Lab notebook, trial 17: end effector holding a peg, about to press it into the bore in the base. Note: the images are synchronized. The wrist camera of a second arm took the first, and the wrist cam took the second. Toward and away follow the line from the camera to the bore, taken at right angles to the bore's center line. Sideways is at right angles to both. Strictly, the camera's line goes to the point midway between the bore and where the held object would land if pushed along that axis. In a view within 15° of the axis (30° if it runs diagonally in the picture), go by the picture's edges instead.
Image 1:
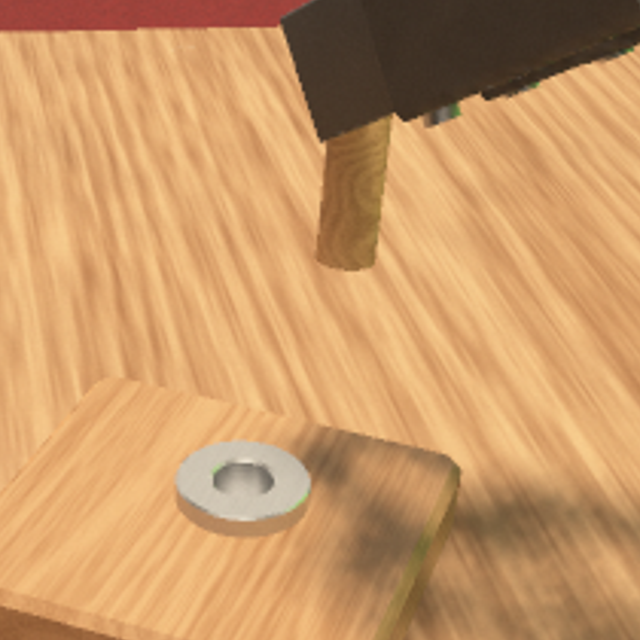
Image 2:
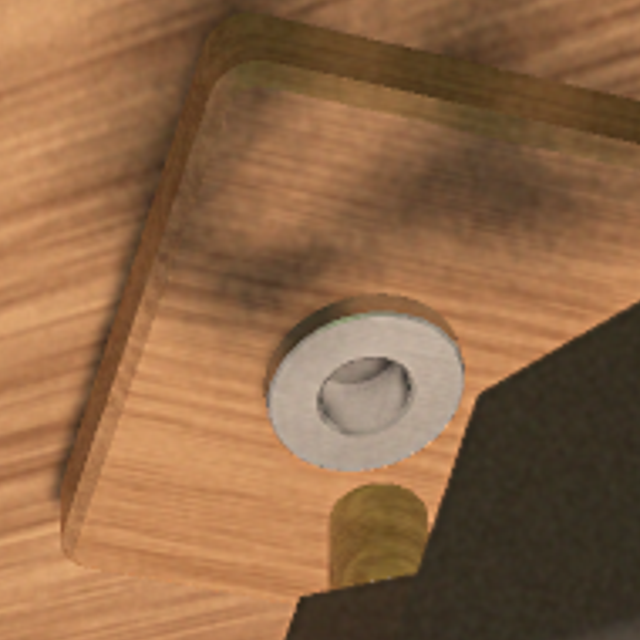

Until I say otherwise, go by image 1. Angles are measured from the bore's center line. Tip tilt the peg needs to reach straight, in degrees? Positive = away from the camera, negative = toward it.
+7°

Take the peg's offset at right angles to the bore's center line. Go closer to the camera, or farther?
Closer.
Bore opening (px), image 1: [243, 477]
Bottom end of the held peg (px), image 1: [345, 259]
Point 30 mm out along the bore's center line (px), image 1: [249, 318]
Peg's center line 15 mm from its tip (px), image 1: [355, 160]
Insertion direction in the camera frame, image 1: [-0.05, 0.73, 0.68]
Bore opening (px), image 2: [365, 397]
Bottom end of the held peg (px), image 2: [377, 521]
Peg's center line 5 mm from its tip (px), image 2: [378, 555]
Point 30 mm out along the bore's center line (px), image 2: [403, 569]
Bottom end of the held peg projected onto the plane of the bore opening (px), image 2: [330, 296]
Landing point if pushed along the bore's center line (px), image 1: [326, 465]
